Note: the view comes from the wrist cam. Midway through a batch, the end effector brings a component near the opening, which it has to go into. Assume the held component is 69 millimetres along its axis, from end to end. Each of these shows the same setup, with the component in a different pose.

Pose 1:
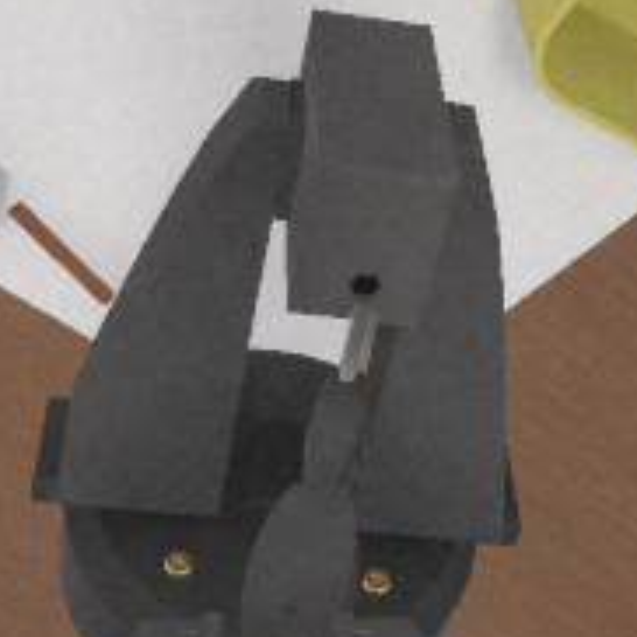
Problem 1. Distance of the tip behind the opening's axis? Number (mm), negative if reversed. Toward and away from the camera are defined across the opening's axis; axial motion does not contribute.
1.4
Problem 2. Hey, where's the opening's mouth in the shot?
[365, 285]
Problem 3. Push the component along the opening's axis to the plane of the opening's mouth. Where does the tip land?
[363, 293]

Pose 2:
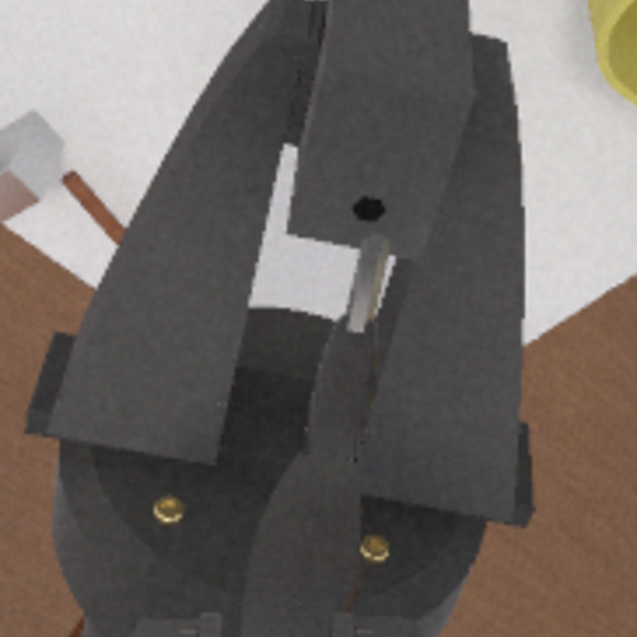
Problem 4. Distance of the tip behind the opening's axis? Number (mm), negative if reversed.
2.5
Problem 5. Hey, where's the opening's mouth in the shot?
[369, 210]
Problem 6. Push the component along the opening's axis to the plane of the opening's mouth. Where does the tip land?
[377, 226]

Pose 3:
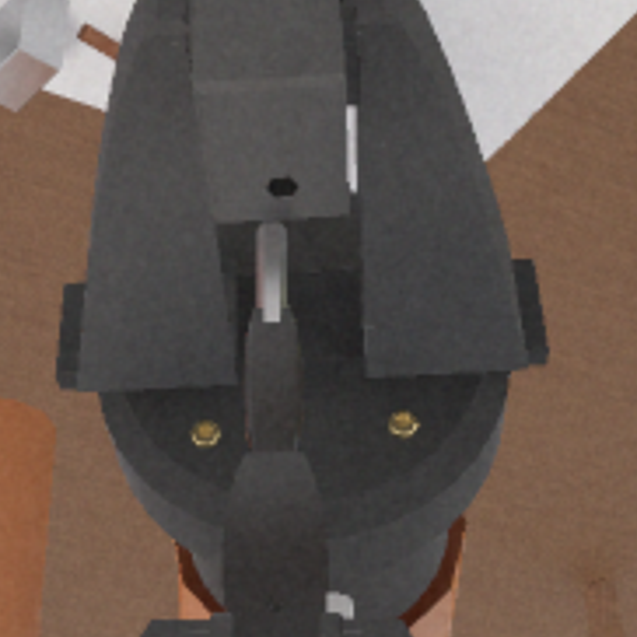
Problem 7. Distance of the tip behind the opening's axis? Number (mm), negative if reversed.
1.0
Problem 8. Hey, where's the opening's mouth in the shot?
[282, 188]
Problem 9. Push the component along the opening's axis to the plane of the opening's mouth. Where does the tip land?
[271, 193]

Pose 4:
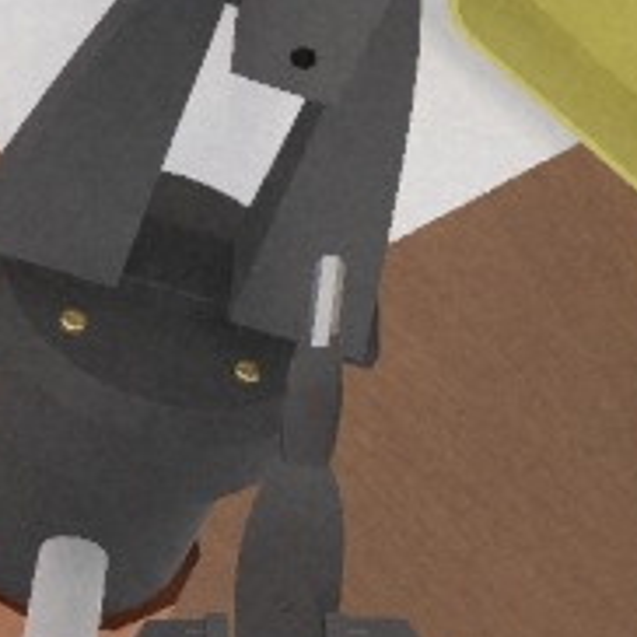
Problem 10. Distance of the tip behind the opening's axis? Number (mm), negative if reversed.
4.3
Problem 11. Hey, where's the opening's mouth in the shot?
[303, 58]
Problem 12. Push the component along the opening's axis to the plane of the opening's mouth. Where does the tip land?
[329, 83]

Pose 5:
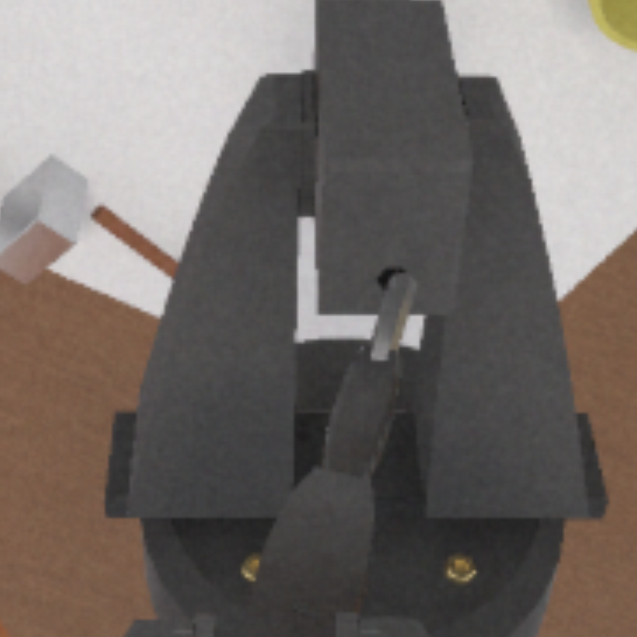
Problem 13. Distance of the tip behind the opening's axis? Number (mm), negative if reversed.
-0.1
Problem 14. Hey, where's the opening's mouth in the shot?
[393, 279]
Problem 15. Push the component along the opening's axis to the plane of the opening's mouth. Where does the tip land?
[403, 278]

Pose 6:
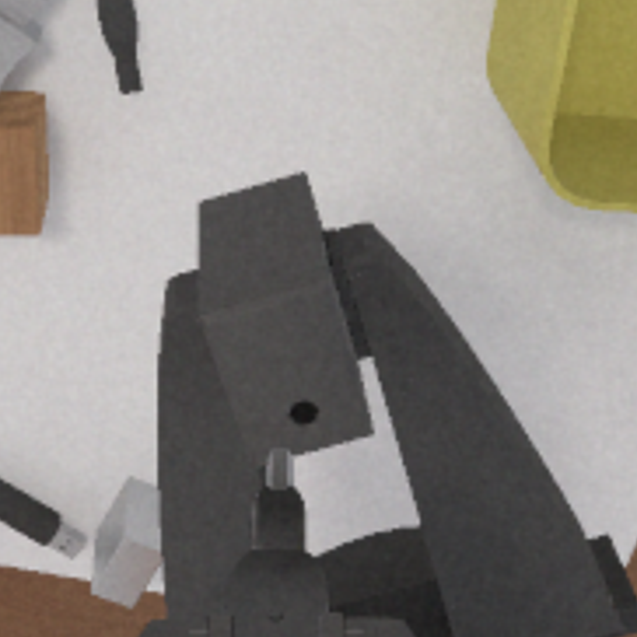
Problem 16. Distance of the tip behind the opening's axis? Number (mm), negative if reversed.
5.5
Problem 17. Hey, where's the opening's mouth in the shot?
[303, 413]
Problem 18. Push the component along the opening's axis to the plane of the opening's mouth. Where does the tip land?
[279, 449]
